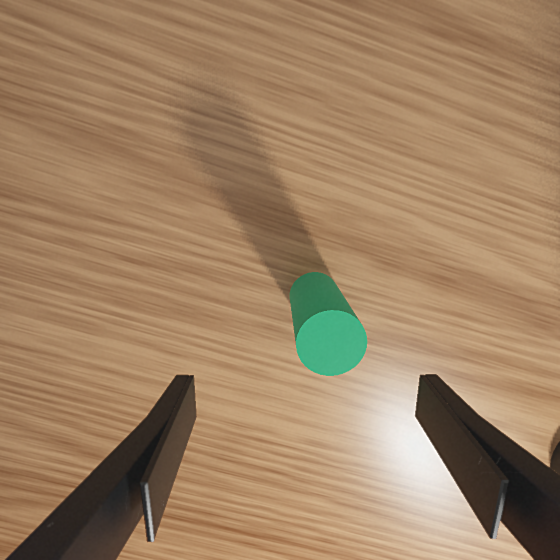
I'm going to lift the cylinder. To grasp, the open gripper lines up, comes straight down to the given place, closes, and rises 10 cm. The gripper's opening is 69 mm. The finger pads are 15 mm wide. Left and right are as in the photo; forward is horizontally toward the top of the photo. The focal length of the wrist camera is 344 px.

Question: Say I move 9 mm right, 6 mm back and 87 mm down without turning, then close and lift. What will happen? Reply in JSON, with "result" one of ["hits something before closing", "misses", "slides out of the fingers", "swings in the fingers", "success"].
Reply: {"result": "success"}

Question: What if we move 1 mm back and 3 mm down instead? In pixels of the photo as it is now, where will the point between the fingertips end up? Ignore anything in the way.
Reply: [305, 391]

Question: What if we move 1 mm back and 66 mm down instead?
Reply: [294, 319]
